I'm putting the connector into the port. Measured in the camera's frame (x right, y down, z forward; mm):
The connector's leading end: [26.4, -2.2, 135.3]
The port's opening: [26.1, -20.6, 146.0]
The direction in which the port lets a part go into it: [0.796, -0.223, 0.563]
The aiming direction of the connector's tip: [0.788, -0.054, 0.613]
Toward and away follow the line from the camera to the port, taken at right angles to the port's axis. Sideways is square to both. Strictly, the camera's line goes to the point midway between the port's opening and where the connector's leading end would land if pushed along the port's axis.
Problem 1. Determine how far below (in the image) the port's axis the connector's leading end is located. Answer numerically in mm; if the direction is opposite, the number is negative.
+17.5
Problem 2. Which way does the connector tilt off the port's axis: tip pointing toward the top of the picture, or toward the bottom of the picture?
down
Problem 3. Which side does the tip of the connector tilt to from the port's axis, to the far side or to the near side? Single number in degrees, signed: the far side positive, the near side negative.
+4
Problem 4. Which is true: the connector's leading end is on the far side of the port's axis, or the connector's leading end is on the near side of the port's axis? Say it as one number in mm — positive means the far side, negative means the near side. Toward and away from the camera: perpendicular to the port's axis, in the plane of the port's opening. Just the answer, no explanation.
-6.9
